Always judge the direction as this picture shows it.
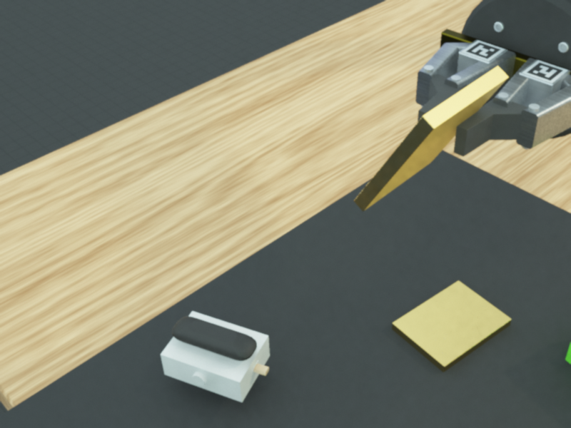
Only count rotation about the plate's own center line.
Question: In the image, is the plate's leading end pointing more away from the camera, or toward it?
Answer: Toward

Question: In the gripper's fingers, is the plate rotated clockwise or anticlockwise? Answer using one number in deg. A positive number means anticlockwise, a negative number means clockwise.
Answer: -29
